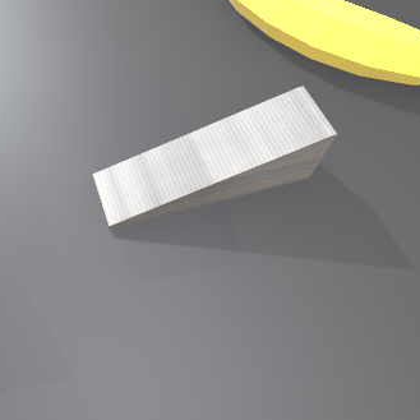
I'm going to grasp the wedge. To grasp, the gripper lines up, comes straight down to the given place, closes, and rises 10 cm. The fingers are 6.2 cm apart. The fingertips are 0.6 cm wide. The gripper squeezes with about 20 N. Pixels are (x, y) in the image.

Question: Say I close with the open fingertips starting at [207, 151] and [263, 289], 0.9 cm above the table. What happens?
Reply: A finger hits the wedge on the way in.
